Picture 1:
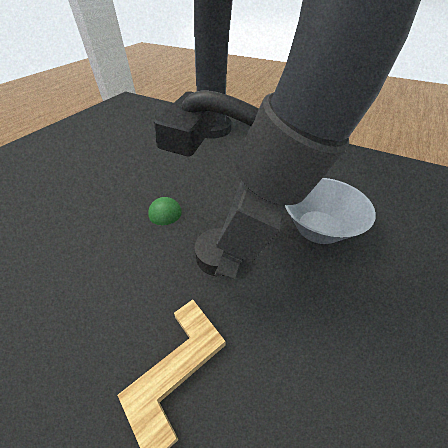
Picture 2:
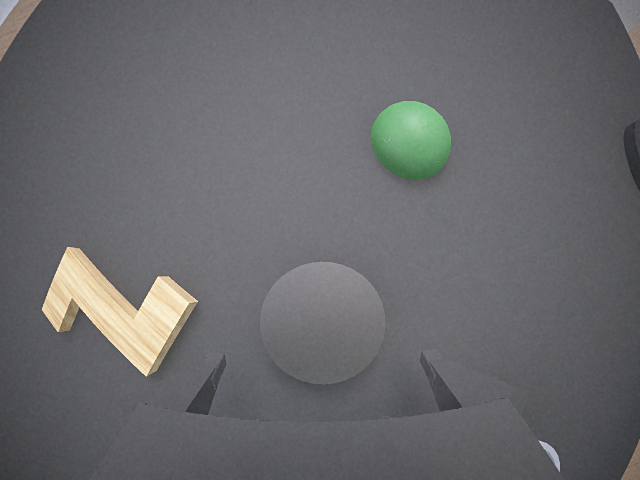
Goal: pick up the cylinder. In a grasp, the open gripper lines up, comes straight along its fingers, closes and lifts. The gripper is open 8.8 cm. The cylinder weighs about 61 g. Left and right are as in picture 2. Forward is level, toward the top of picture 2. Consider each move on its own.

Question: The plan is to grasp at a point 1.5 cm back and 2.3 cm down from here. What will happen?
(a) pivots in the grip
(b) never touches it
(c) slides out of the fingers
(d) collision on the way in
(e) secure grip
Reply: c

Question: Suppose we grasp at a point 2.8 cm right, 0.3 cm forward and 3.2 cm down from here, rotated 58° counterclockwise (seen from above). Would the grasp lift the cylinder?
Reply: No.

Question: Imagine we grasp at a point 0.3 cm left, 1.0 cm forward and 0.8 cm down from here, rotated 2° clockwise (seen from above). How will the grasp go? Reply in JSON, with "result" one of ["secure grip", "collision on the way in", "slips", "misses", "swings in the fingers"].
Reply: {"result": "misses"}
